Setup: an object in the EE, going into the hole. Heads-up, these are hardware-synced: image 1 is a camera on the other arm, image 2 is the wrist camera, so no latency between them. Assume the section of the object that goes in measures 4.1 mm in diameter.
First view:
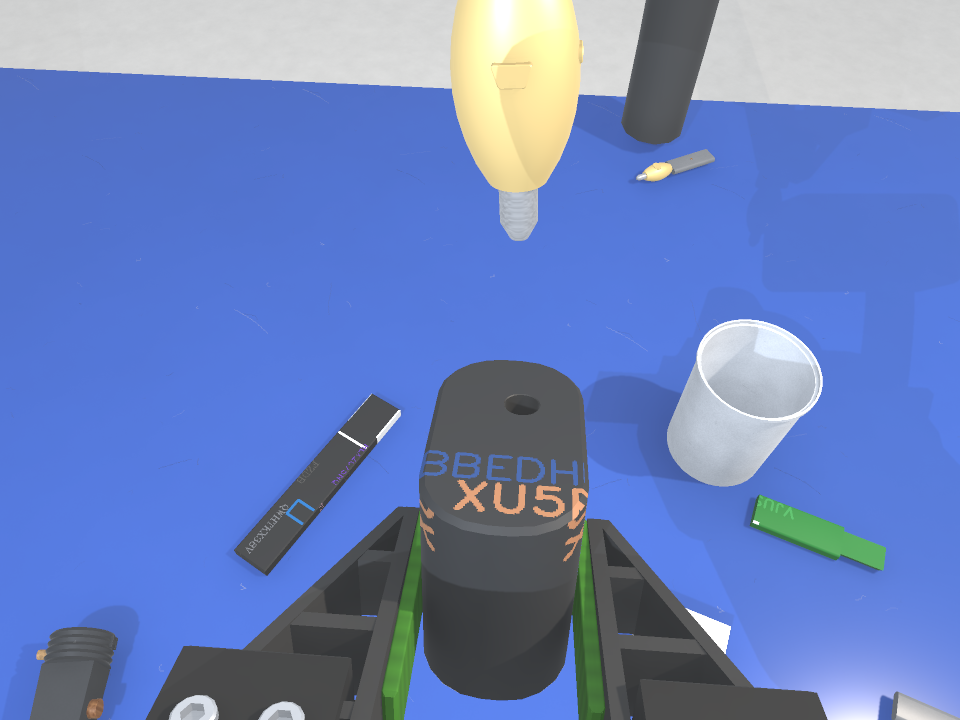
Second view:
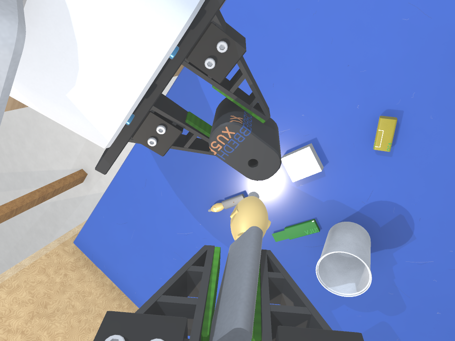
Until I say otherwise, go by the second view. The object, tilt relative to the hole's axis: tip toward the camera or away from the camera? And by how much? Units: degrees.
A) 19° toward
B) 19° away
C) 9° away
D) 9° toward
C

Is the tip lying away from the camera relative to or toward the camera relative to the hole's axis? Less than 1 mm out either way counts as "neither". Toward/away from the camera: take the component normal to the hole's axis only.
toward

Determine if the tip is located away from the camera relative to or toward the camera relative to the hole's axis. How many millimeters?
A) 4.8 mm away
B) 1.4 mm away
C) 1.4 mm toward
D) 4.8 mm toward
C

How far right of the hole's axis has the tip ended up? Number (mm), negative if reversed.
0.6

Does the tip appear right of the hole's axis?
yes

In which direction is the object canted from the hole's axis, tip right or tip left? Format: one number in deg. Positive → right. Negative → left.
4

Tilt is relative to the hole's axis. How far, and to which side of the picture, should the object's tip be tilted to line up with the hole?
4° to the left
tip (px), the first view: (519, 236)
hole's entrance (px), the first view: (522, 404)
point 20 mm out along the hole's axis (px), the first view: (531, 259)
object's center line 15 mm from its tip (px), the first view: (516, 100)
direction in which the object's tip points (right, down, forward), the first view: [0.06, 0.76, 0.65]
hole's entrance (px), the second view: (253, 163)
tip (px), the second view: (254, 194)
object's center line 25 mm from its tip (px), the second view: (247, 234)
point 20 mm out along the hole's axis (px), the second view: (252, 192)
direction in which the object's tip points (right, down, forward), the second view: [0.16, -0.43, 0.89]
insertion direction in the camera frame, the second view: [0.07, -0.57, 0.82]
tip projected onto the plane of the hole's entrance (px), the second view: (254, 160)
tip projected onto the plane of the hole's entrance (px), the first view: (509, 405)
